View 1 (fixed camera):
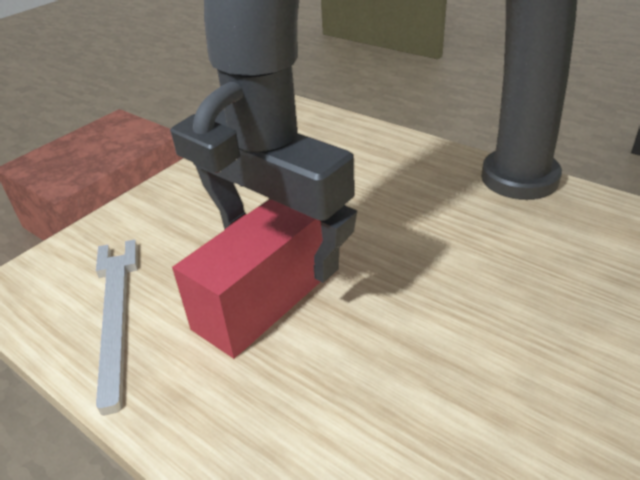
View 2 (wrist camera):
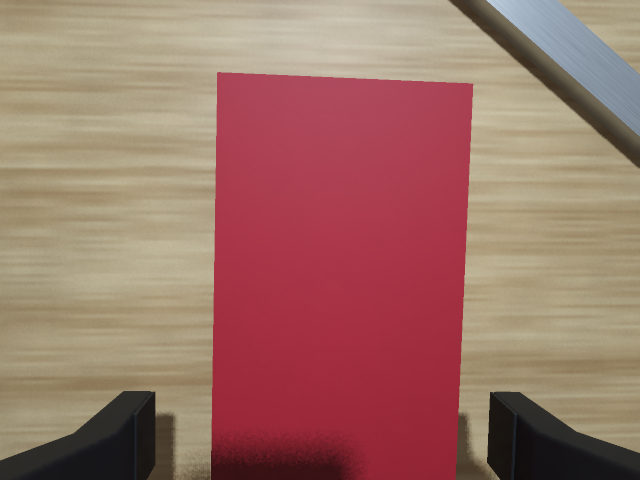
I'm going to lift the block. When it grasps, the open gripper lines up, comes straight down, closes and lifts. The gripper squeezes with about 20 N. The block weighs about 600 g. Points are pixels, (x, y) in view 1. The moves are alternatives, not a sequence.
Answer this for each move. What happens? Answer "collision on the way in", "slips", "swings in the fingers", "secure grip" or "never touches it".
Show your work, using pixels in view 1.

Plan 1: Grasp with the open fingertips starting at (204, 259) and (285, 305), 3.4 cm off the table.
Way in: clear.
The fingers overlap it by 4.5 cm from their tips.
Width at the pads: 5.8 cm
Once gripped, the pads press on it head-on.
Weight: about 600 g
Center of mass: (261, 267), 2.0 cm horizontally from the middle of where it's gripped
The pads can hold that.
Answer: secure grip

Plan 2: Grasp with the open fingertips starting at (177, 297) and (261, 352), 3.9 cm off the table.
Way in: clear.
The fingers overlap it by 4.0 cm from their tips.
Width at the pads: 5.8 cm
Once gripped, the pads press on it head-on.
Weight: about 600 g
Center of mass: (261, 267), 7.0 cm horizontally from the middle of where it's gripped
That's more twist than the pads can resist.
Answer: swings in the fingers

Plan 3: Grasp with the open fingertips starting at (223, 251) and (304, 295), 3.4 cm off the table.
Way in: clear.
The fingers overlap it by 4.4 cm from their tips.
Width at the pads: 5.7 cm
Once gripped, the pads press on it head-on.
Weight: about 600 g
Center of mass: (261, 267), 0.2 cm horizontally from the middle of where it's gripped
The pads can hold that.
Answer: secure grip

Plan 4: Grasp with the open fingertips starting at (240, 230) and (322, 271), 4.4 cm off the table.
Way in: clear.
The fingers overlap it by 3.5 cm from their tips.
Width at the pads: 5.7 cm
Once gripped, the pads press on it head-on.
Weight: about 600 g
Center of mass: (261, 267), 2.5 cm horizontally from the middle of where it's gripped
The pads can hold that.
Answer: secure grip

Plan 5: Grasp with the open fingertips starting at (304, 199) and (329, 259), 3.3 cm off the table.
Way in: clear.
The fingers overlap it by 4.5 cm from their tips.
They meet a corner or a slope.
That's too steep for friction to hold.
Answer: slips

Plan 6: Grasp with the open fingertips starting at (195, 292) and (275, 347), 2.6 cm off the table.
Way in: clear.
The fingers overlap it by 5.2 cm from their tips.
Width at the pads: 6.1 cm
Once gripped, the pads press on it about 5° from head-on.
Weight: about 600 g
Center of mass: (261, 267), 5.3 cm horizontally from the middle of where it's gripped
That's more twist than the pads can resist.
Answer: swings in the fingers

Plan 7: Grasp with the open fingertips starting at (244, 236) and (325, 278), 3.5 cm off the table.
Way in: clear.
The fingers overlap it by 4.4 cm from their tips.
Width at the pads: 5.7 cm
Once gripped, the pads press on it head-on.
Weight: about 600 g
Center of mass: (261, 267), 2.7 cm horizontally from the middle of where it's gripped
The pads can hold that.
Answer: secure grip

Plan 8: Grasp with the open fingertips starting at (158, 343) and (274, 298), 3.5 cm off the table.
Way in: a finger hits the block at (264, 253).
Answer: collision on the way in
